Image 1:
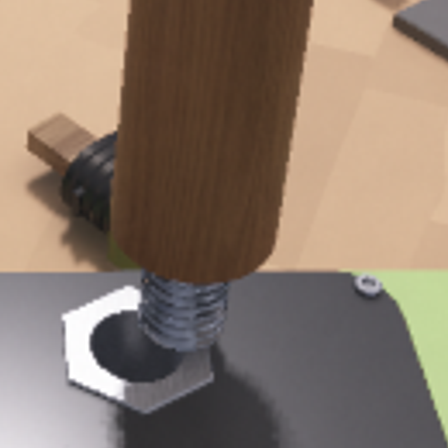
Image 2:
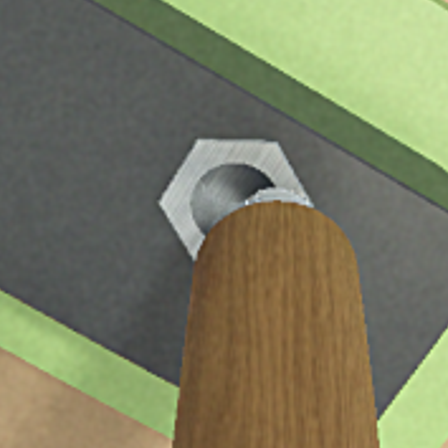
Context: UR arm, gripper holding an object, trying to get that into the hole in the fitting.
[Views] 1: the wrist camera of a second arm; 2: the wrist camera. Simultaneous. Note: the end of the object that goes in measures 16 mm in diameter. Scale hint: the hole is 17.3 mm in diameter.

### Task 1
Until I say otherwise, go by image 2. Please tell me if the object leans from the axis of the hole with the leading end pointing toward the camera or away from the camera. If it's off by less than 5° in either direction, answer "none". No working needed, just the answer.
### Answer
none
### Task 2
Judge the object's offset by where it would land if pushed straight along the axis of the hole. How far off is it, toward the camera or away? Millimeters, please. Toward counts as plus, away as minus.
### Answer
-2.0 mm
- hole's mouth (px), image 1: [136, 345]
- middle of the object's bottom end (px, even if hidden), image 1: [180, 320]
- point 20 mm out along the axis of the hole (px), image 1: [144, 267]
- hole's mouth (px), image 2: [235, 205]
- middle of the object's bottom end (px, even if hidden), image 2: [275, 225]
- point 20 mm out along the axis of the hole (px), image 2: [231, 245]
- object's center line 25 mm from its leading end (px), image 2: [275, 280]
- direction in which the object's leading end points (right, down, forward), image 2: [0.00, -0.30, 0.95]
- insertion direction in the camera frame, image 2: [0.00, -0.30, 0.95]
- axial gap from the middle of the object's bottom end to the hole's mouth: 4.3 mm
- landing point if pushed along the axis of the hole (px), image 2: [275, 217]
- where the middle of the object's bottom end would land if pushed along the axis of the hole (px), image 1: [178, 336]
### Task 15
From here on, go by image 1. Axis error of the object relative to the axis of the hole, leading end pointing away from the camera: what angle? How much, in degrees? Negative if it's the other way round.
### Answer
0
